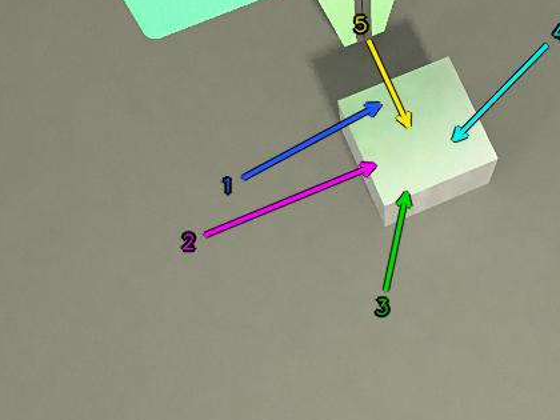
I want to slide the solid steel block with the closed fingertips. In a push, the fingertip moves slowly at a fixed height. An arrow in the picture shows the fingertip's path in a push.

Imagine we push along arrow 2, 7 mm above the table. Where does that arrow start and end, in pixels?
From (205, 234) to (373, 165)

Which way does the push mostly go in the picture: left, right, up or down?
right

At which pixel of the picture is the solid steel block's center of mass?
(416, 143)

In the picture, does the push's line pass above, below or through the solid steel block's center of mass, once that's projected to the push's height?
Through it

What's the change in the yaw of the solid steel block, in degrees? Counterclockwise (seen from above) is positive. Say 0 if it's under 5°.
0
